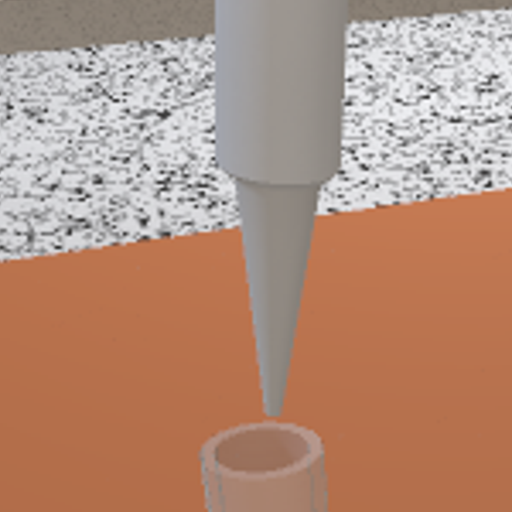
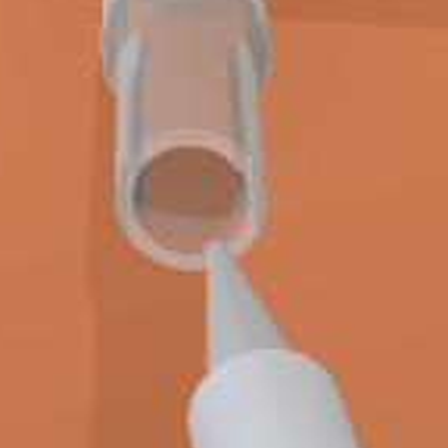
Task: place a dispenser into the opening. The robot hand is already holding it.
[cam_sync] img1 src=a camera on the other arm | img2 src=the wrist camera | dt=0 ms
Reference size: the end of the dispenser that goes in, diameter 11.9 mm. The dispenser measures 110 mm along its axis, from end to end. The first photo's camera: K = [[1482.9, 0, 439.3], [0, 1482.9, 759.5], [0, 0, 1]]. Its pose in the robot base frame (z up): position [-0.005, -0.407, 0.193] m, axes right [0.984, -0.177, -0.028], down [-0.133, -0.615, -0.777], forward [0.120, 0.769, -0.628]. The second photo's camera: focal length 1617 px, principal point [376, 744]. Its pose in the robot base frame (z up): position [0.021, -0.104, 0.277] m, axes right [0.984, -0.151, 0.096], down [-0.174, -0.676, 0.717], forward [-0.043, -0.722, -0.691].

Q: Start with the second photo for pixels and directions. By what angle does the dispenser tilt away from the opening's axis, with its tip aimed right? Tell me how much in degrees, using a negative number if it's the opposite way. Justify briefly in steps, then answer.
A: Tip at [215, 248]
30 mm back along its center line: [255, 384]
If it were straight, that would be at [223, 386]
The difference has a component of 32.6 px right
At about 9.19 px/mm, that's 32.6 / 9.19 = 3.5 mm
Its tail end leans asin(3.5 / 30) = 7° that way, so its tip points left
So: -7

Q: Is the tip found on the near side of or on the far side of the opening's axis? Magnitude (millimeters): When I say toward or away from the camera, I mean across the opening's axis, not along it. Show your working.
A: The second photo: tip at [215, 248], opening at [191, 201]
The first photo: tip at [273, 413], opening at [261, 449]
Let g be the gap along the axis, d the offset away from the second photo's camera, and s the offset to the right in the second photo
s ≈ 2.7 mm
In the second photo it looks 5.4 mm out along the axis: 0.46 g + 0.89 d - 0.01 s = 5.4
In the first photo it looks 5.1 mm out along the axis: 0.89 g - 0.44 d - 0.07 s = 5.1
Solving: g = 7.1 mm, d = 2.4 mm
So: Far side, 2.4 mm
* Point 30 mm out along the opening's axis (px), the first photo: [239, 254]
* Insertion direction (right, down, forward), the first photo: [0.03, 0.78, 0.63]
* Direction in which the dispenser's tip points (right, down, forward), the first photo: [-0.09, 0.77, 0.63]
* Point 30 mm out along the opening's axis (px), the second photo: [195, 331]
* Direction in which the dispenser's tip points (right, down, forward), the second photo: [-0.21, -0.71, 0.67]
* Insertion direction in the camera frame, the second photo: [-0.10, -0.72, 0.69]
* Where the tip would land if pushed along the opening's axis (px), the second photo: [213, 219]
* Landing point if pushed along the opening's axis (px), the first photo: [277, 457]

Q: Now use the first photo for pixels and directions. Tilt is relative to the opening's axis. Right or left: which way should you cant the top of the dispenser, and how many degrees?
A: Left, 7 degrees
